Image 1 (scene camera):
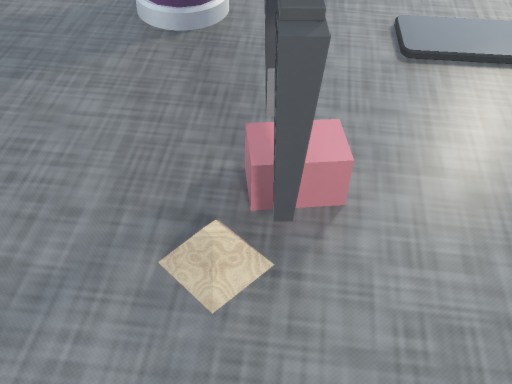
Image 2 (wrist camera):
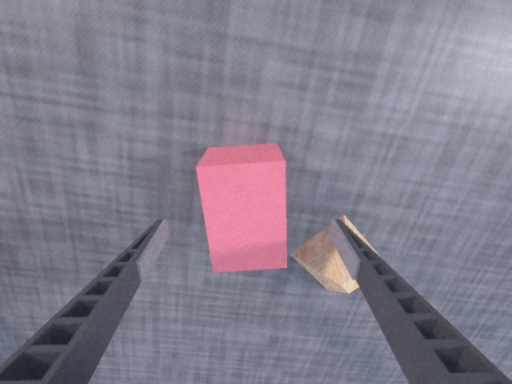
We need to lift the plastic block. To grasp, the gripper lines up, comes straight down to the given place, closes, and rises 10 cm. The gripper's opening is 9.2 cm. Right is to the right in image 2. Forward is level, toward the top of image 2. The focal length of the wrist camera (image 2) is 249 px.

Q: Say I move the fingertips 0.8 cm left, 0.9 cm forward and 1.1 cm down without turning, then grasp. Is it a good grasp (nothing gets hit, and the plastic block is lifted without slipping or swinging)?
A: Yes

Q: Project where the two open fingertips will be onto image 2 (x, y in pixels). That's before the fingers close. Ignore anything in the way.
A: (157, 204) and (312, 204)

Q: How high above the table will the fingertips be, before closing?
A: 1.3 cm

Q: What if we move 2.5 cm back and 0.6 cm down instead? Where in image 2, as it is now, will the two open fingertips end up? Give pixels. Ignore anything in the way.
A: (176, 256) and (322, 255)

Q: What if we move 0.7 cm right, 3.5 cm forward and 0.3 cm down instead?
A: (173, 166) and (348, 167)

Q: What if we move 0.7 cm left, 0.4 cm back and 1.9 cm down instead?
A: (167, 217) and (309, 217)

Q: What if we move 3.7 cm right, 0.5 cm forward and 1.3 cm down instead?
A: (233, 208) and (383, 208)
